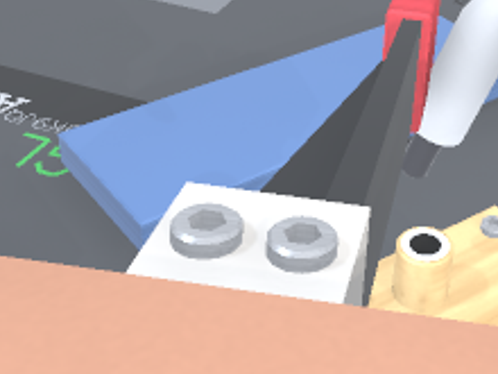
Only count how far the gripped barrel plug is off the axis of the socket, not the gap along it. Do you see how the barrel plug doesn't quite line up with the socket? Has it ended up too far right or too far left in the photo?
It's ended up too far left.
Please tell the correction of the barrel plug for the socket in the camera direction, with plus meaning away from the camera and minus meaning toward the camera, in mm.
-8.9 mm
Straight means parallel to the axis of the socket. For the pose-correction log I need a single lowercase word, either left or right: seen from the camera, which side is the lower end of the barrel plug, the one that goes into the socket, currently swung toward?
left
